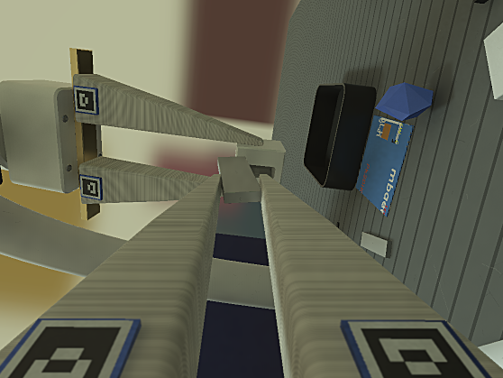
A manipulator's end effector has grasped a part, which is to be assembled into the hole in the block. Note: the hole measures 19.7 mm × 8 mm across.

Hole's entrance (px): (259, 171)
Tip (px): (231, 160)
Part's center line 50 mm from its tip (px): (241, 190)
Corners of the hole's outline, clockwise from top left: (243, 164), (275, 167), (273, 179), (242, 176)
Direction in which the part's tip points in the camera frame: [-0.11, -0.33, 0.94]
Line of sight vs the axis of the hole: 18 degrees
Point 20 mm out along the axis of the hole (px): (260, 182)
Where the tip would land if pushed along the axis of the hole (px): (231, 160)
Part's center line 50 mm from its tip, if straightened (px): (228, 190)

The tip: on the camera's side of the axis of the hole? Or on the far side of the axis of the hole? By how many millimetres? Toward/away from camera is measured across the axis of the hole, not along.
Camera's side, 8.4 mm

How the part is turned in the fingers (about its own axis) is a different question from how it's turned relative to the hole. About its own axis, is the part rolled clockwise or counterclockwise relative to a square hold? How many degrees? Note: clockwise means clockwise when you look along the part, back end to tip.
0 degrees

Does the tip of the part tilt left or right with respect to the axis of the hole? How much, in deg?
Left, 7 degrees

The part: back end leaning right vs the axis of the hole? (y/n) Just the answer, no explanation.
Yes

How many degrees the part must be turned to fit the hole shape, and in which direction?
6° clockwise

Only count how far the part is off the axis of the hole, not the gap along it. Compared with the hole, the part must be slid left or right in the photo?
Right

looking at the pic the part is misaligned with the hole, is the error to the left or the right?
to the left
